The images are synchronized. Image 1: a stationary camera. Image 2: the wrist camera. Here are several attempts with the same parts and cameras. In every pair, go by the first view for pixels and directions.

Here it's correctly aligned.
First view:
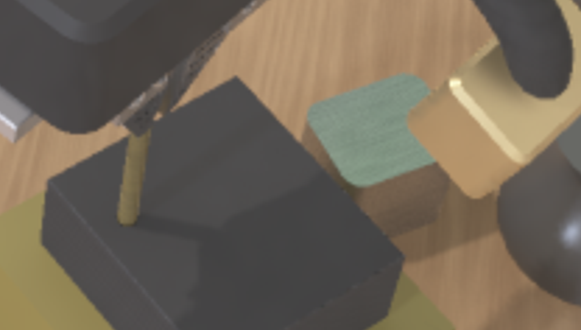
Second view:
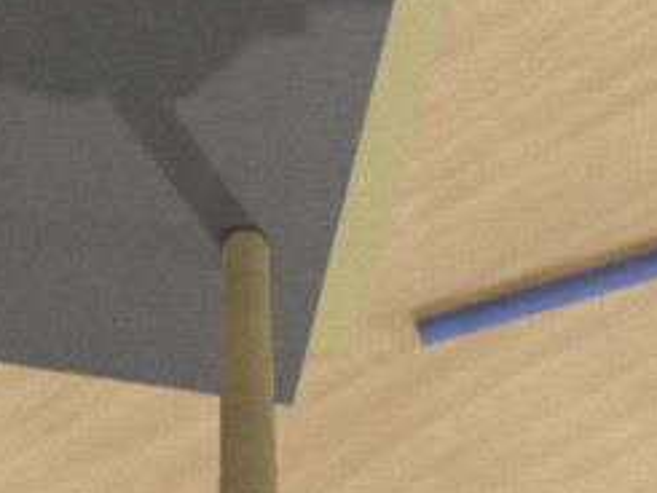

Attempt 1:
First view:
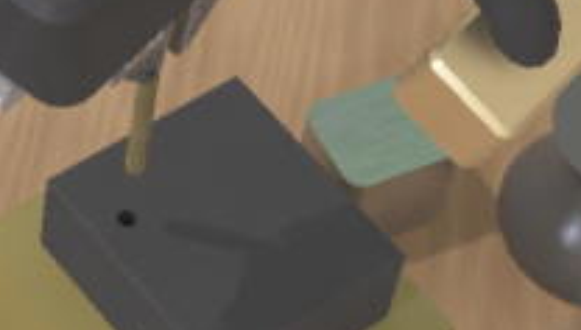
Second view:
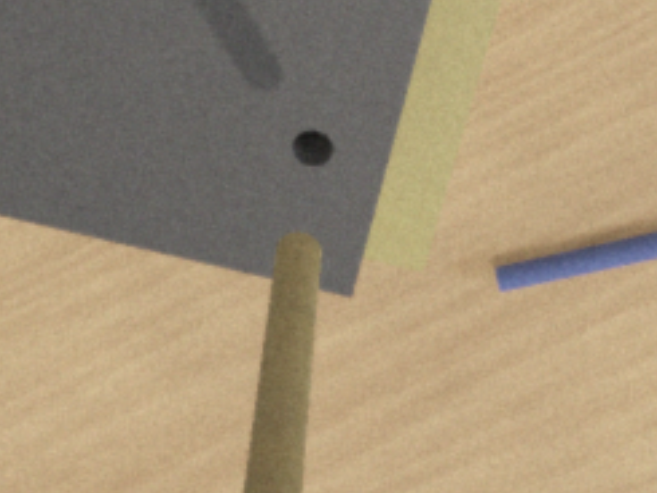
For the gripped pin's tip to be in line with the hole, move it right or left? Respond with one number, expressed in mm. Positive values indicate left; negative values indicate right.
0.0
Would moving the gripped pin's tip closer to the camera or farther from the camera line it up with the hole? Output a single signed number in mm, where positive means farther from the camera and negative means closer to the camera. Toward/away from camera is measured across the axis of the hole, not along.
0.0
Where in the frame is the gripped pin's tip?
(135, 166)

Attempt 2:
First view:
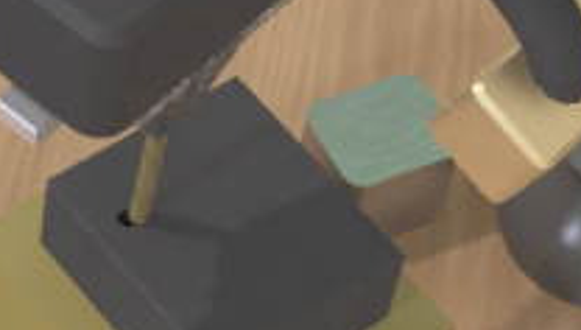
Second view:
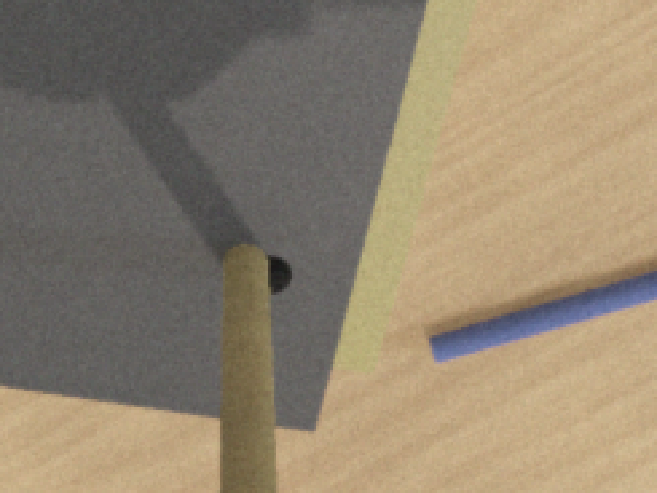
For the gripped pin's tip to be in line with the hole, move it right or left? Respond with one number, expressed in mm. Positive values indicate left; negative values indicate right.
2.9
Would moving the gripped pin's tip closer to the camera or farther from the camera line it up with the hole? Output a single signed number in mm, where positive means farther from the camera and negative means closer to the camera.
-1.2
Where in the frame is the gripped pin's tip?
(138, 215)

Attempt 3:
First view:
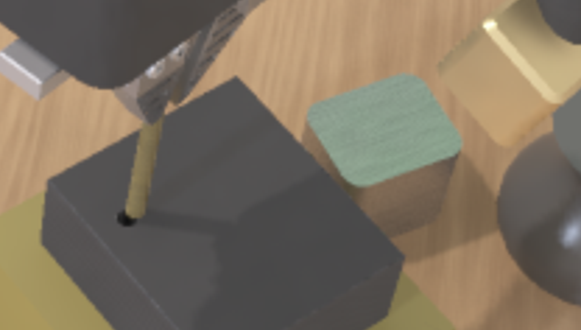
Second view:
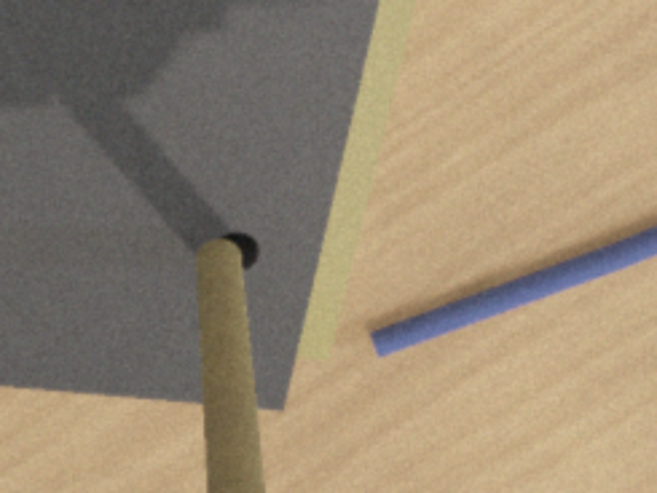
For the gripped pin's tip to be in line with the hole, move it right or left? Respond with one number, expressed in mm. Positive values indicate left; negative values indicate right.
1.8
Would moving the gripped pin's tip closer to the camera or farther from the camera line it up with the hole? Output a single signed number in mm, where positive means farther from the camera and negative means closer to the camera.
-1.4
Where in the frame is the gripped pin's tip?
(135, 210)

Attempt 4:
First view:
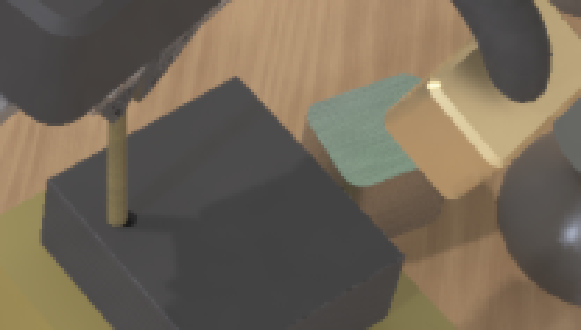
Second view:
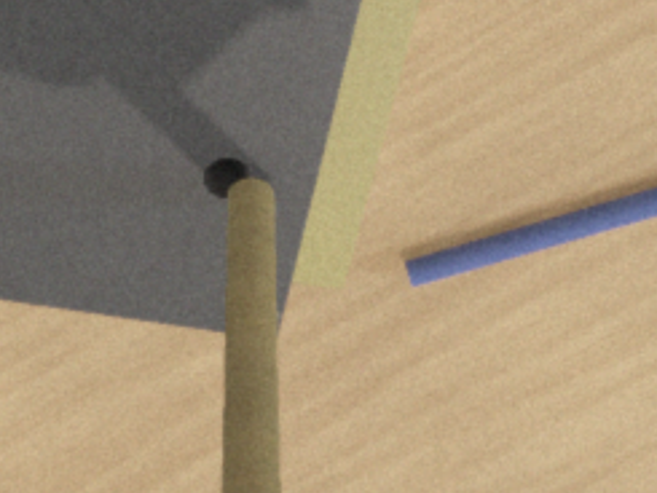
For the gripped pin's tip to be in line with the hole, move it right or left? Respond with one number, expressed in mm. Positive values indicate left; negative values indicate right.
-2.6
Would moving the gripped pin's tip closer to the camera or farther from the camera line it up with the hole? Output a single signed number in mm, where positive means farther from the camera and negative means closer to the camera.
1.4
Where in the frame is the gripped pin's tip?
(116, 217)
